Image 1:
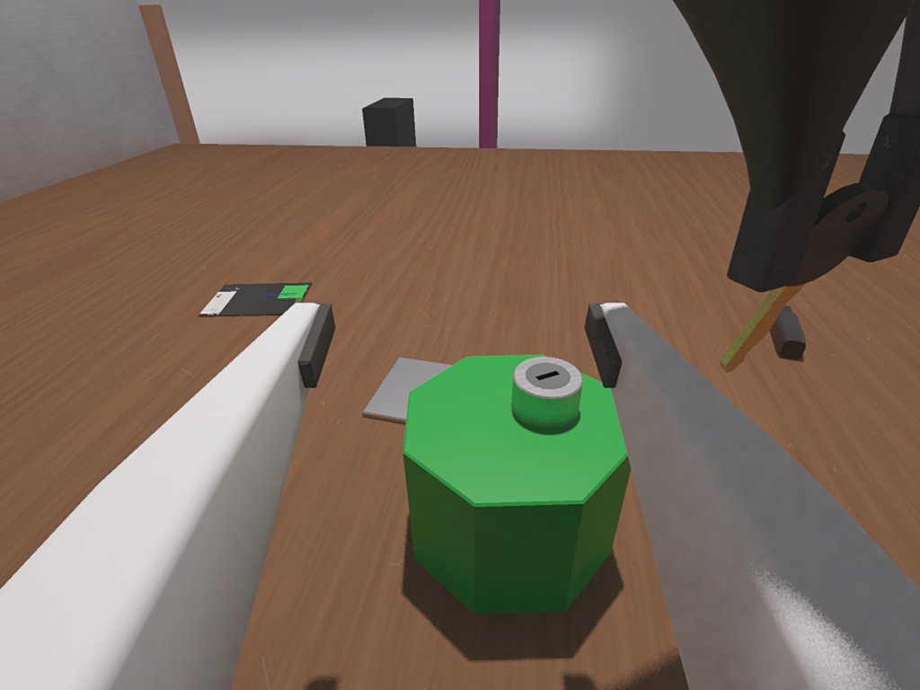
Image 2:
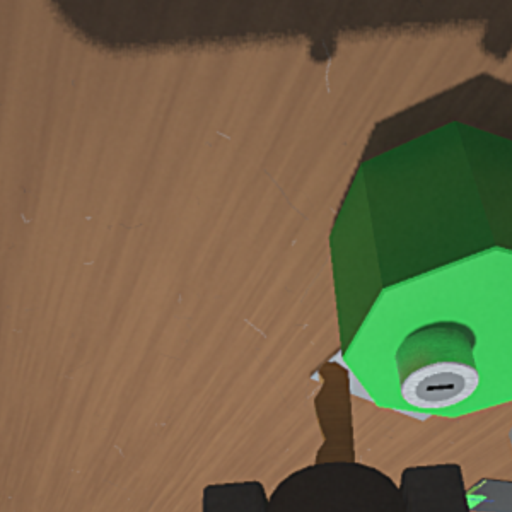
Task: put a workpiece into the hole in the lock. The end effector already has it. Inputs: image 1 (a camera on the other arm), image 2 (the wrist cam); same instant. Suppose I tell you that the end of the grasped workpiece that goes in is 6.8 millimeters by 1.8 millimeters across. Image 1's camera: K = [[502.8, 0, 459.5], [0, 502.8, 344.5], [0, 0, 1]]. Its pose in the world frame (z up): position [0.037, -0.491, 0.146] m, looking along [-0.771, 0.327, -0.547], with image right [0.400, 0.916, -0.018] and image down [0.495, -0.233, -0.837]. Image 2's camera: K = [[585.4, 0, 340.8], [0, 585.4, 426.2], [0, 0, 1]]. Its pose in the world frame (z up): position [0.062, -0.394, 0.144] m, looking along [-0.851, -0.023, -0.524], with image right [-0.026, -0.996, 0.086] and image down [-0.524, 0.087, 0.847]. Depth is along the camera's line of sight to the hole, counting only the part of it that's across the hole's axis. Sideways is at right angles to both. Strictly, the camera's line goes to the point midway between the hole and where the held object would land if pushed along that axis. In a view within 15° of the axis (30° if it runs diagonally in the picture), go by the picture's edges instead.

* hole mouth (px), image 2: (440, 387)
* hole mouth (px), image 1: (547, 375)
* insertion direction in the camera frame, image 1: [0.02, 0.84, 0.55]
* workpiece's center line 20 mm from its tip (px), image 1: (774, 306)

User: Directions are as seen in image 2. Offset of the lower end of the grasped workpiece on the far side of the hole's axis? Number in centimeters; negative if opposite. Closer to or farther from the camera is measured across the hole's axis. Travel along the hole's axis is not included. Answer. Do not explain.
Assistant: -3.63
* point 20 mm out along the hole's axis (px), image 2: (454, 456)
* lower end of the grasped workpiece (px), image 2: (330, 365)
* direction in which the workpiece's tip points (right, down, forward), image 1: [-0.12, 0.69, 0.71]
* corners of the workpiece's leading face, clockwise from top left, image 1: (720, 367), (727, 365), (732, 370), (726, 372)

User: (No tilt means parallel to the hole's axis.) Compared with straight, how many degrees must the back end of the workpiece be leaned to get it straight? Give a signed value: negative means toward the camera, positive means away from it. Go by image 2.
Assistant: +15°

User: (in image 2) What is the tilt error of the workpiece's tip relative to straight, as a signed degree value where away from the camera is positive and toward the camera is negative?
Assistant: +15°
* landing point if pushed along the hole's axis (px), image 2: (325, 306)
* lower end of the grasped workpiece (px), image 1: (726, 369)
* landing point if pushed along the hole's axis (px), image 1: (710, 417)
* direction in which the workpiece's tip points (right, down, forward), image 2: [-0.03, -0.69, 0.72]
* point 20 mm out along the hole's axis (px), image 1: (553, 314)

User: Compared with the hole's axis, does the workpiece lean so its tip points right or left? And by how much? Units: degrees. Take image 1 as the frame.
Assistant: 12 deg left

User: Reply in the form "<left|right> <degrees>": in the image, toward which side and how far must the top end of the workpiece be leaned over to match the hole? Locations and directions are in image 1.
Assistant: left 12
